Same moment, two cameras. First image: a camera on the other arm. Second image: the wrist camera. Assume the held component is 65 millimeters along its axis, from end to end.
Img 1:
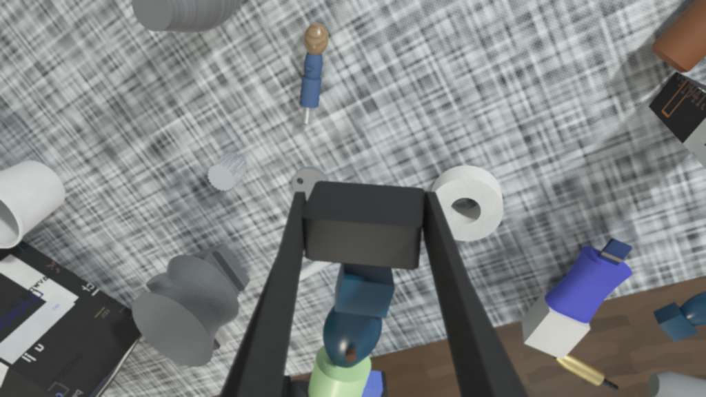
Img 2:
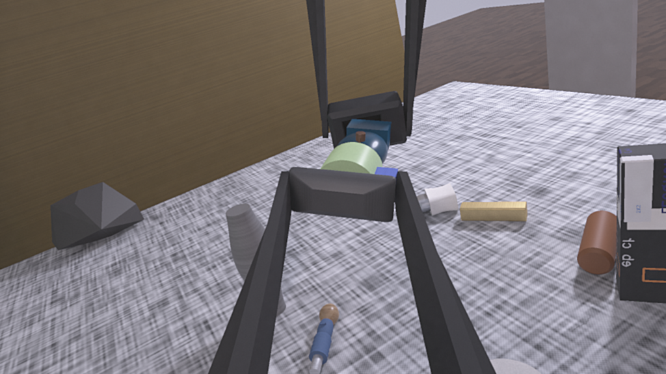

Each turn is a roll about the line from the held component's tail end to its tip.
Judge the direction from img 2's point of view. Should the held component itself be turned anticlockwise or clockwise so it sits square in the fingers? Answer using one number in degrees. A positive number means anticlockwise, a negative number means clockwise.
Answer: 0

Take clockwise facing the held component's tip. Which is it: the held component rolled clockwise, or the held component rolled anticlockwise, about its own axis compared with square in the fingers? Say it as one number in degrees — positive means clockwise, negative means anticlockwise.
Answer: 0

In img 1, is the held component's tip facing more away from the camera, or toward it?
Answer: Toward

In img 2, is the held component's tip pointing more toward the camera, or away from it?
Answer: Away
